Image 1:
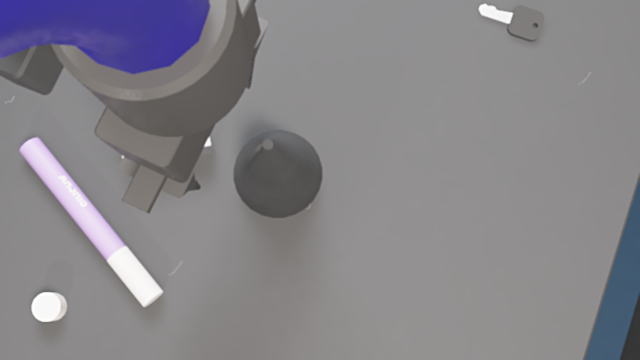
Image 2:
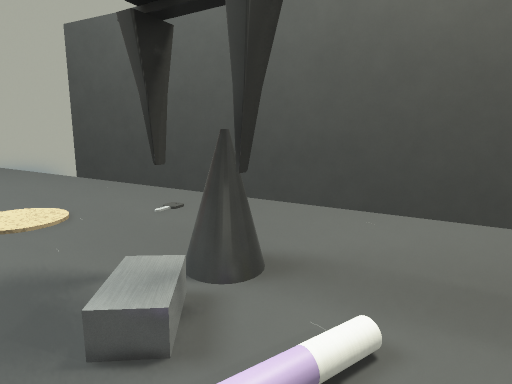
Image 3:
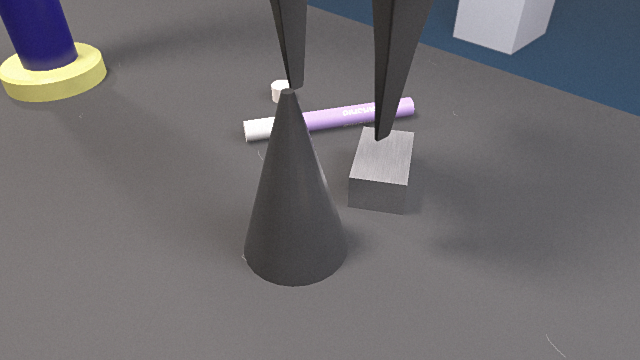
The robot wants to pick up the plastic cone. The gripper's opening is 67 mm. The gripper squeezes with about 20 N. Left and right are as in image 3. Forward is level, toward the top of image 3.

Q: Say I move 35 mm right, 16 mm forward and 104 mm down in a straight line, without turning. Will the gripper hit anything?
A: Yes.
